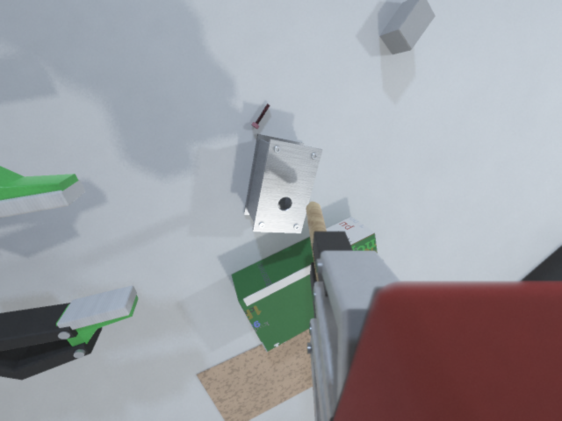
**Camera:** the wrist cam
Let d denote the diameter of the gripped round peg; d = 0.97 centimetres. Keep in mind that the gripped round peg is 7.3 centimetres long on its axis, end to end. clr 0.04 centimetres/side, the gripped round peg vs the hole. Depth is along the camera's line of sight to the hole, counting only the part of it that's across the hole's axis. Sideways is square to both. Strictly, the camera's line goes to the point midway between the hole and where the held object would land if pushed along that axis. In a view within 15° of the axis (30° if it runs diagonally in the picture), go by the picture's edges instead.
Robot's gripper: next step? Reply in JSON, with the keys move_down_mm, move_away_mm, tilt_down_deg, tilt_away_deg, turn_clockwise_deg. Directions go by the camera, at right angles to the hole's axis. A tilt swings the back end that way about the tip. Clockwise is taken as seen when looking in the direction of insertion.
{"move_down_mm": 12.6, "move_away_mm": -4.6, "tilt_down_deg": -21, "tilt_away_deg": 7, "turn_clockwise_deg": 0}
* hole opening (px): (285, 204)
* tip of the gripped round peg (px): (312, 203)
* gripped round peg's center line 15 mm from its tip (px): (314, 216)
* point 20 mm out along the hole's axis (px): (295, 214)
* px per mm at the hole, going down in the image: 1.4
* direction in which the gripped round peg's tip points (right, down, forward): [0.00, -0.55, 0.83]
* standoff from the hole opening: 19 mm
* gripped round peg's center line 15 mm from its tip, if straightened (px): (323, 212)
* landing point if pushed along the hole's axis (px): (300, 194)
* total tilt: 22°
